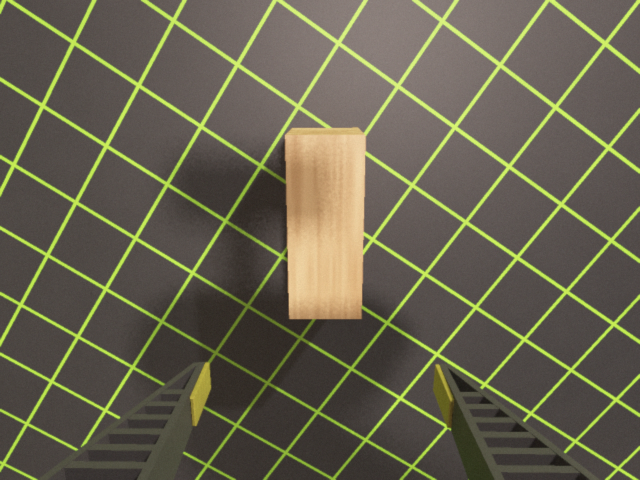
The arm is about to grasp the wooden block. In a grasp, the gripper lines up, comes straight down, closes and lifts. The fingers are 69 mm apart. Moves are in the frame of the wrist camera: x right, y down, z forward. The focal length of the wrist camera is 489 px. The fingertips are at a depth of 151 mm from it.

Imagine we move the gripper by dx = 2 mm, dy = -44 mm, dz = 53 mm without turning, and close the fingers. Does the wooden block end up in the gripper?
No

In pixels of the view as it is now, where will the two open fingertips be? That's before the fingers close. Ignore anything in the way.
[243, 233] and [409, 234]

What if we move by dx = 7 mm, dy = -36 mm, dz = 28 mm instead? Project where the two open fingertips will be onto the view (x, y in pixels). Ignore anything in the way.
[247, 254] and [435, 256]

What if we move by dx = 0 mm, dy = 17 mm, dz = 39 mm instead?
[232, 390] and [410, 391]
